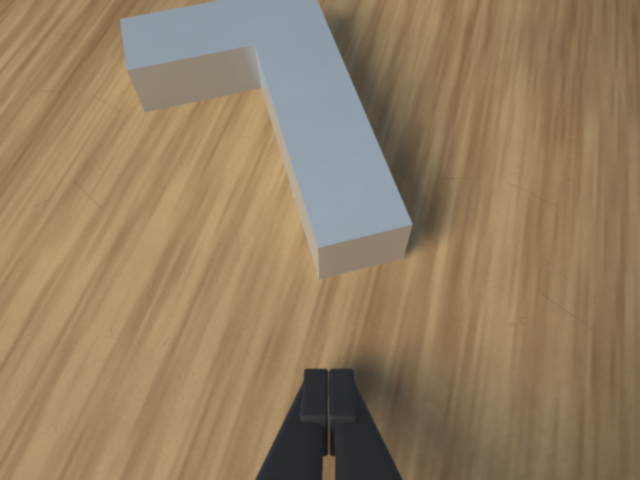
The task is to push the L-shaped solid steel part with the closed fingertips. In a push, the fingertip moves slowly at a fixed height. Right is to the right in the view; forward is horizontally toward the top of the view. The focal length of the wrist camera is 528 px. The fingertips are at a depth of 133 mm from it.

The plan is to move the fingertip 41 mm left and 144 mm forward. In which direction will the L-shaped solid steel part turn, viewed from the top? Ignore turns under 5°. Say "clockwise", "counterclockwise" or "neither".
clockwise

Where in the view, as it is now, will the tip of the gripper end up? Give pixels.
[219, 12]

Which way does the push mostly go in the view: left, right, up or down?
up

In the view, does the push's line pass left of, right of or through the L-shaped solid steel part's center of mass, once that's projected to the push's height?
Left of it
